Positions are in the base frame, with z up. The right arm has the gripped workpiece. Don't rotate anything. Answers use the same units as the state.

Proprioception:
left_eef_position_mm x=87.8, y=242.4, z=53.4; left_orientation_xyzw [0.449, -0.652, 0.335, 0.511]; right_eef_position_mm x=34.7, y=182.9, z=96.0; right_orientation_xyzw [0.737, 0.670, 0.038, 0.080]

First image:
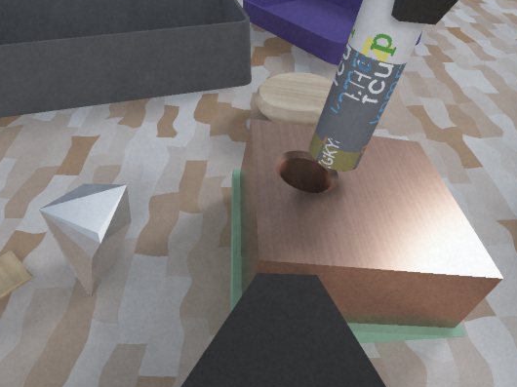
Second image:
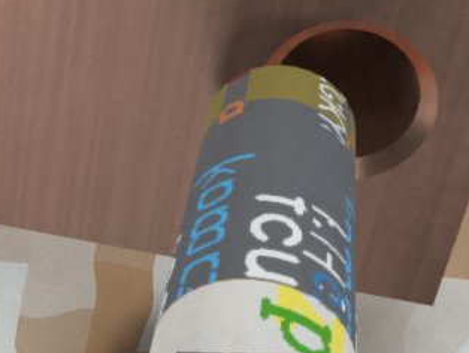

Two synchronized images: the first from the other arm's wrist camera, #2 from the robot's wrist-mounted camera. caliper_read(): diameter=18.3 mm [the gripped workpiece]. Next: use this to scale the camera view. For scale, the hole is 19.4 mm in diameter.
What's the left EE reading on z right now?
53.4
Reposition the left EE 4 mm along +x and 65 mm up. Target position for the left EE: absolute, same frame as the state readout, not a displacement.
x=91.8, y=242.4, z=118.4
